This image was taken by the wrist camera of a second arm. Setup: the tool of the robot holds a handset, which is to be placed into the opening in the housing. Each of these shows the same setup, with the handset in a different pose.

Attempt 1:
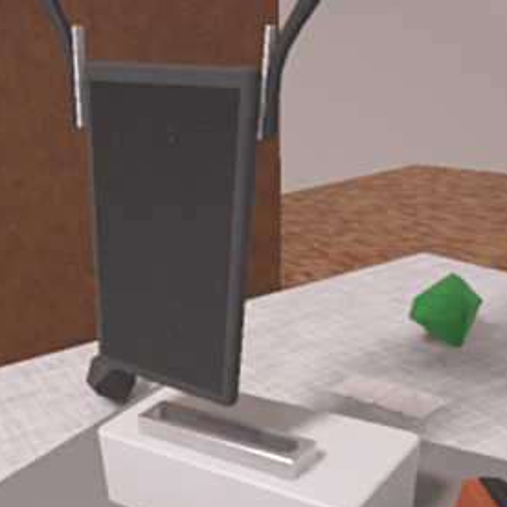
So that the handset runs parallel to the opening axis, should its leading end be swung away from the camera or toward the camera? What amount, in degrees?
toward, 3 degrees
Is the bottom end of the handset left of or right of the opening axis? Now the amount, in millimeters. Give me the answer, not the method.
left, 21.5 mm
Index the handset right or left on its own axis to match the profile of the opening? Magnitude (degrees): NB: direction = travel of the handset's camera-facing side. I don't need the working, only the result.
left, 2 degrees
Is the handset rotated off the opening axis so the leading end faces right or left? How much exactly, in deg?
left, 6 degrees
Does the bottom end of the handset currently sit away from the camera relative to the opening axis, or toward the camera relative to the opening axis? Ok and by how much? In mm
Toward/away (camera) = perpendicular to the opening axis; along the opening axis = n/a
away, 5.8 mm

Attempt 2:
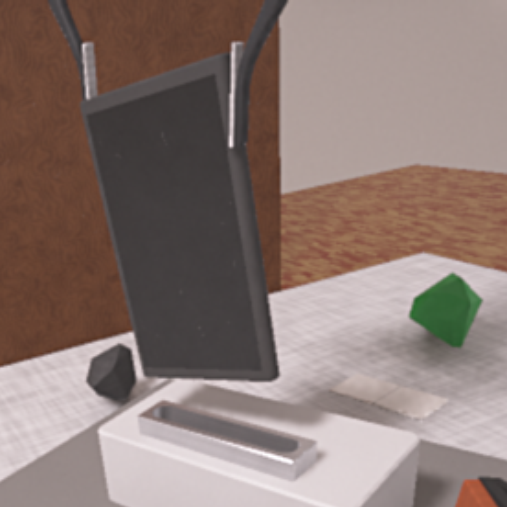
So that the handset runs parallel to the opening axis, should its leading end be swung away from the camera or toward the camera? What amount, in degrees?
away, 6 degrees
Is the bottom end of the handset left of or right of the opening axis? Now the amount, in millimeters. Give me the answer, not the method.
left, 4.4 mm
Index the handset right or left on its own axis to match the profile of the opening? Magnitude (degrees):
left, 2 degrees
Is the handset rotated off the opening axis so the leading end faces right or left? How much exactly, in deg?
right, 7 degrees
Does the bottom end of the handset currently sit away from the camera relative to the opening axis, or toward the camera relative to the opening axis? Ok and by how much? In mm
away, 13.8 mm

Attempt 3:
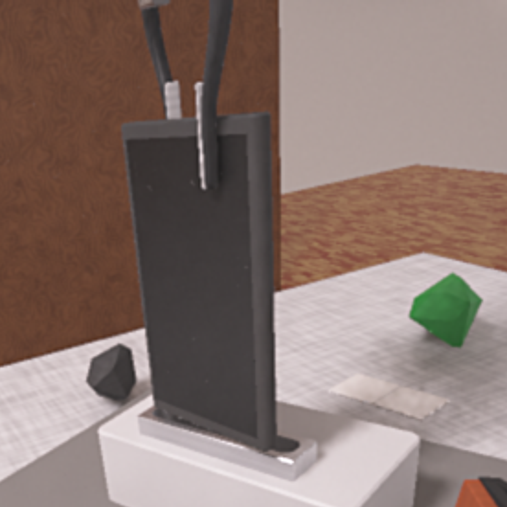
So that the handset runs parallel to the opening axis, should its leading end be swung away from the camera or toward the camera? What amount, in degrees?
away, 2 degrees
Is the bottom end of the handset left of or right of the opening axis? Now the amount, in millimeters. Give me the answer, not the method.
left, 4.3 mm
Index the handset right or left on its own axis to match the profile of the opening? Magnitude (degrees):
right, 11 degrees
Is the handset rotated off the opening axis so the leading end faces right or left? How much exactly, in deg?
0 degrees
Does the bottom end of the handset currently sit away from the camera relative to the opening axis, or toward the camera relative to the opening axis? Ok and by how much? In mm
toward, 4.8 mm

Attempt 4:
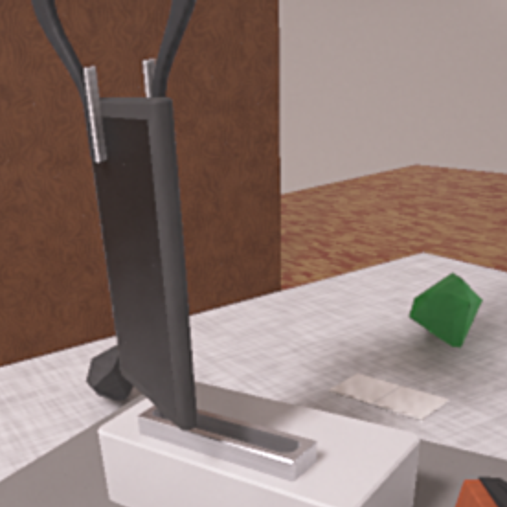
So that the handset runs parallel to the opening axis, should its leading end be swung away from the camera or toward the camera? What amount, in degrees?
0 degrees
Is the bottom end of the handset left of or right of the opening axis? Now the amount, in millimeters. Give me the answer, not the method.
left, 25.8 mm
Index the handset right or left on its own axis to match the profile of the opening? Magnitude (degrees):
right, 27 degrees
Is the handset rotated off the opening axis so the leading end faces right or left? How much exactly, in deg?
0 degrees
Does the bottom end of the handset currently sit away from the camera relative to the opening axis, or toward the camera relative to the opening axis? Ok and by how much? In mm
away, 9.8 mm

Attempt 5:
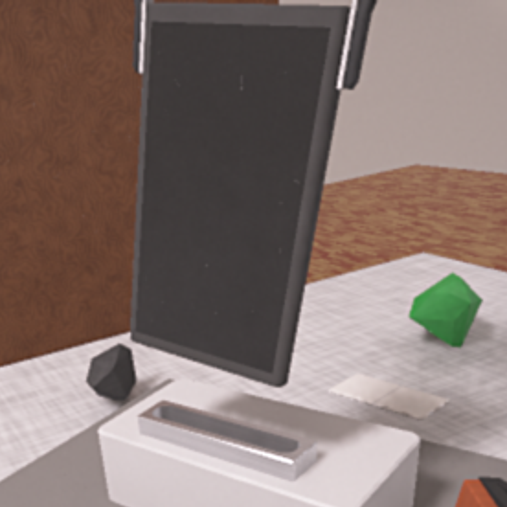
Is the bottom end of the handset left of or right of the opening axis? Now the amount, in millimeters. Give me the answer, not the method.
left, 5.0 mm
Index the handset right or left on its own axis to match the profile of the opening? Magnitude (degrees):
left, 5 degrees
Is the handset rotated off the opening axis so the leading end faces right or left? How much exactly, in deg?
left, 10 degrees
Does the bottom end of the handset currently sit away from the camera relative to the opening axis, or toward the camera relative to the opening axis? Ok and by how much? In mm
toward, 9.0 mm

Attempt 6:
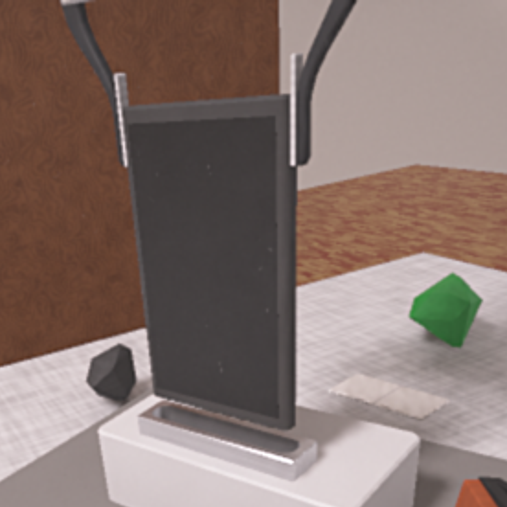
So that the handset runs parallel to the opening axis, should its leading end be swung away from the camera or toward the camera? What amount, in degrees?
0 degrees
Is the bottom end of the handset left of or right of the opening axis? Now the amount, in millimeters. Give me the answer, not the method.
0.0 mm
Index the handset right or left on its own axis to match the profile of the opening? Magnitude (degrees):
0 degrees
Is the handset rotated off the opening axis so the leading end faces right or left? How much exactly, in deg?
0 degrees
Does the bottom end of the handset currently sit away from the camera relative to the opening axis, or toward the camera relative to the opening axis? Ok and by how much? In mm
0.0 mm
